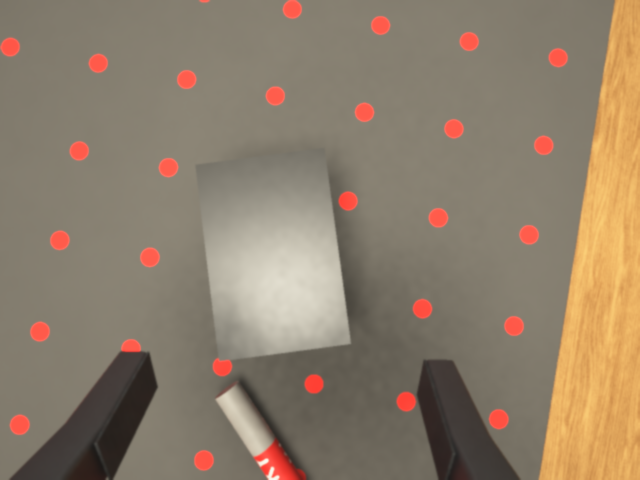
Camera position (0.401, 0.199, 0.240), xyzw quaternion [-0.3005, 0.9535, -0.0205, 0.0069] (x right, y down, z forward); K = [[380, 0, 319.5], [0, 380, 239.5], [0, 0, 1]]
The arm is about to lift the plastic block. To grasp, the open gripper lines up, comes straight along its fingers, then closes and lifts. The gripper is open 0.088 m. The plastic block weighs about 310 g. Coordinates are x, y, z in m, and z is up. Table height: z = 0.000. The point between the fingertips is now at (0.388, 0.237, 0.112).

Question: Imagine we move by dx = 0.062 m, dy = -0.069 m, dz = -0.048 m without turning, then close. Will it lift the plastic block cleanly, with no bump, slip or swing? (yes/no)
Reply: no

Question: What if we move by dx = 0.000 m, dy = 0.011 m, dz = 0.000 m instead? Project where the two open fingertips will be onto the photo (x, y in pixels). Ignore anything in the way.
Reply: (134, 397) and (401, 405)

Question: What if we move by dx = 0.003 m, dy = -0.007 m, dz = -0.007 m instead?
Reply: (167, 341) and (419, 348)

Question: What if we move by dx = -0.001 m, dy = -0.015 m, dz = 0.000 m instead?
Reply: (183, 333) and (447, 341)

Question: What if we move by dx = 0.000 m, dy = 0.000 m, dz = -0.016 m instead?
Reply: (172, 357) and (408, 363)
